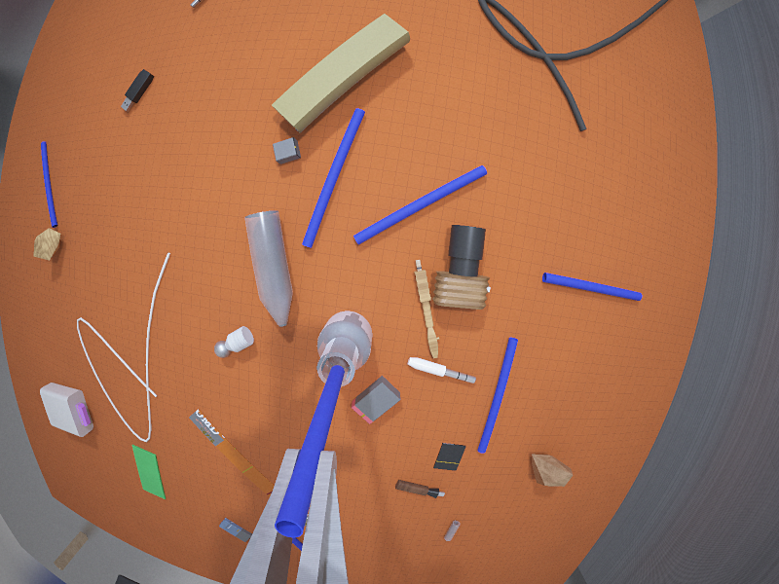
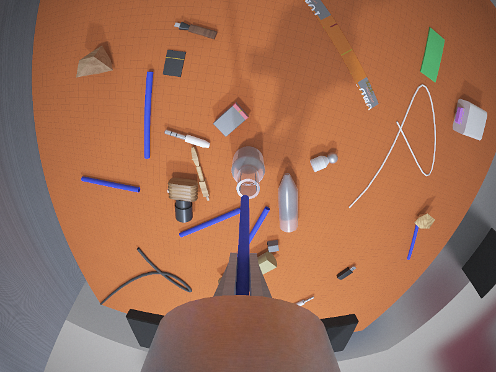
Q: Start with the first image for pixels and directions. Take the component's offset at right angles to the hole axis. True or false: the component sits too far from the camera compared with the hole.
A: False
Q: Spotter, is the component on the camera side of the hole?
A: Yes
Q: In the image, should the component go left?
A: Yes
